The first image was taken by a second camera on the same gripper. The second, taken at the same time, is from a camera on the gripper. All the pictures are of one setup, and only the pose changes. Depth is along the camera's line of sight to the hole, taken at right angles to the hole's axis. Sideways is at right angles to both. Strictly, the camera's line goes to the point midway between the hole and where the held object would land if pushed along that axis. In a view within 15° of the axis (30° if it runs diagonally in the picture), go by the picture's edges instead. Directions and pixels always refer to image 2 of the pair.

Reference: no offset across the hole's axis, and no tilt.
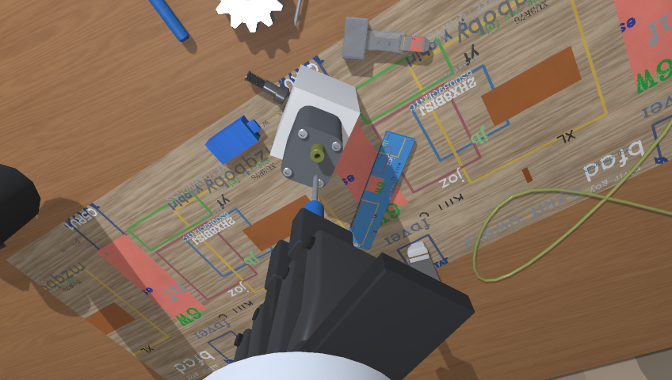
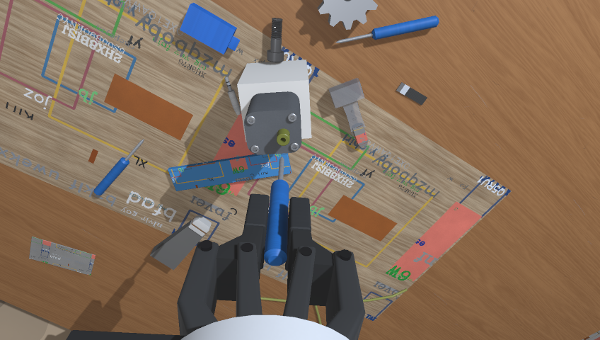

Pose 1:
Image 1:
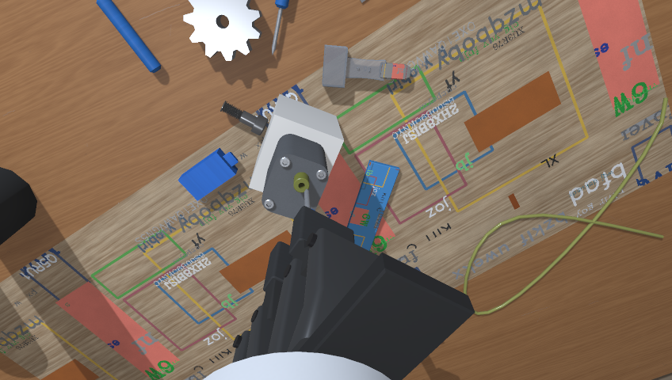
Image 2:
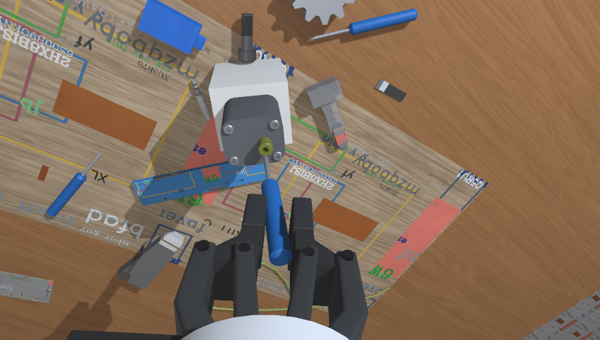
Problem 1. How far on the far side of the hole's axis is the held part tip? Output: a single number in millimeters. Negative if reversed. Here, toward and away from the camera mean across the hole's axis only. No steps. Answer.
3.4
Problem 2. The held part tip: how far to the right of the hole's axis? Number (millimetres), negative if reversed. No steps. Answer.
-0.6
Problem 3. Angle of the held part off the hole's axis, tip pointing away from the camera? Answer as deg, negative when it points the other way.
0
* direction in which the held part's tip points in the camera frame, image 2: [-0.16, -0.50, 0.85]

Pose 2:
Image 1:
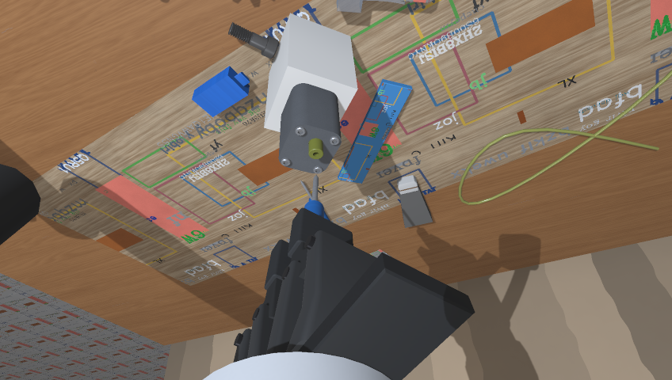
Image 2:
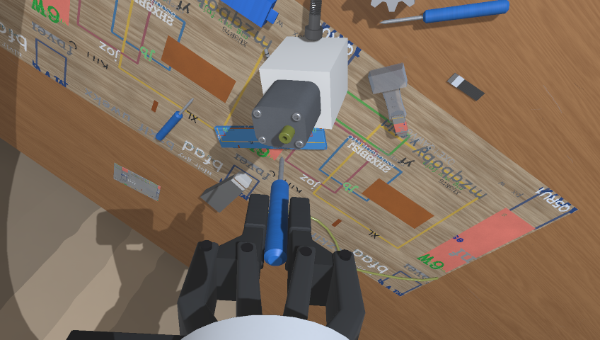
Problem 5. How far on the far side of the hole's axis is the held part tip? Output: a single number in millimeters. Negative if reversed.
-5.6
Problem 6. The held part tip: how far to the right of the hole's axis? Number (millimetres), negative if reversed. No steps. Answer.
4.3
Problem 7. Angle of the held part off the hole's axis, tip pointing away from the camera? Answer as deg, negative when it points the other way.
18
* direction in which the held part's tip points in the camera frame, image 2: [-0.02, -0.49, 0.87]

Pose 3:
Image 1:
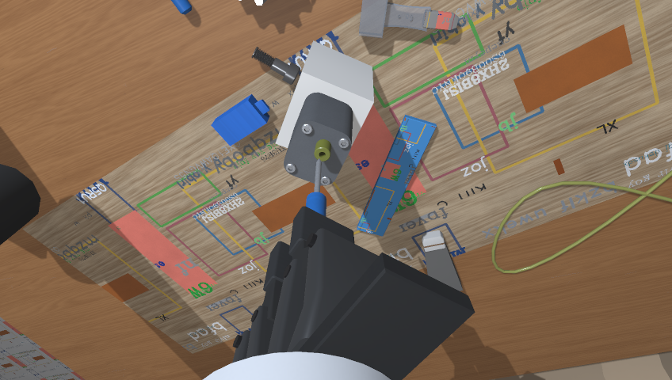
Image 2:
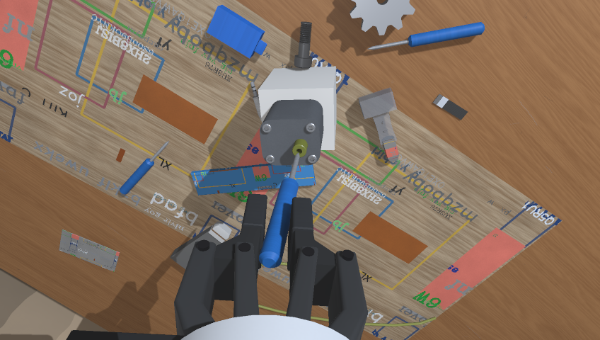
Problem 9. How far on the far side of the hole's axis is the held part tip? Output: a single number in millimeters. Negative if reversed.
-1.4
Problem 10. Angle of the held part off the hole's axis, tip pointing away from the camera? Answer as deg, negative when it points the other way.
-4
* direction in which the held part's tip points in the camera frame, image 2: [0.12, -0.53, 0.84]

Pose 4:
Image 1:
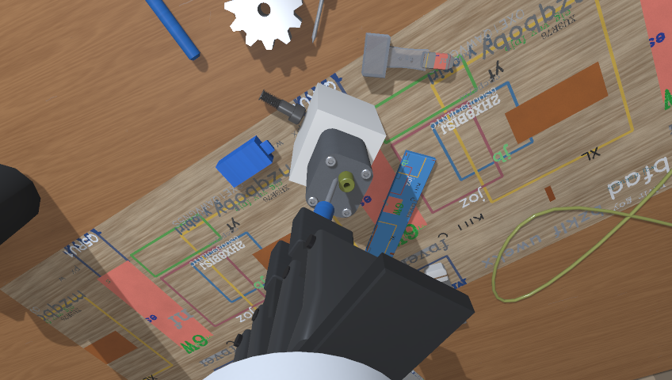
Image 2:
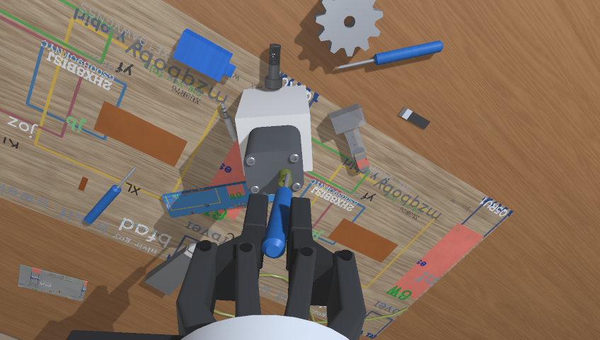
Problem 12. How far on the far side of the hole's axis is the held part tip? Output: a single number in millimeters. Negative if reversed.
-7.8
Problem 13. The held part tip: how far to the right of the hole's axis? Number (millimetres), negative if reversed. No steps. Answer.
2.2
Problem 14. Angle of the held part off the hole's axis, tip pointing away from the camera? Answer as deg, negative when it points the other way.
11
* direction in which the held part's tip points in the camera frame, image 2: [0.03, -0.33, 0.94]
